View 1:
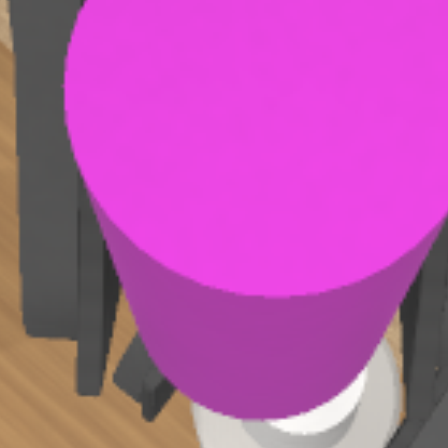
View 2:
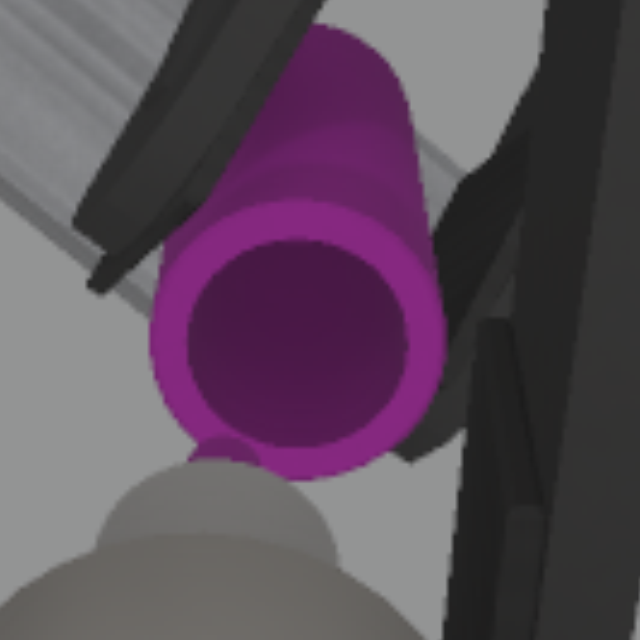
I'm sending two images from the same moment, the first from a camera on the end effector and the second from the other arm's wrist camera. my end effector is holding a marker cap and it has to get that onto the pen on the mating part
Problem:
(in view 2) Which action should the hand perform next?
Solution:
Move the marker cap 3.0 mm left and 1.7 mm towards the camera. Then guide it straight on.
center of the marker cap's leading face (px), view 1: (261, 288)
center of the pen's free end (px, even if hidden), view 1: (308, 349)
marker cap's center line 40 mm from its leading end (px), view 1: (274, 92)
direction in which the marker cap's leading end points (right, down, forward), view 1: [0.00, 0.36, 0.93]
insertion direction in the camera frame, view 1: [0.00, 0.36, 0.93]
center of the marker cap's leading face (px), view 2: (297, 345)
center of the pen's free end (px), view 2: (223, 470)
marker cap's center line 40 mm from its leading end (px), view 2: (298, 138)
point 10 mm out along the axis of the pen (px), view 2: (230, 387)
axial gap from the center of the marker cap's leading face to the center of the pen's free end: 21.2 mm
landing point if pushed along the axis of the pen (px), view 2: (296, 513)
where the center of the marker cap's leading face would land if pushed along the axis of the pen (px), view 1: (257, 341)
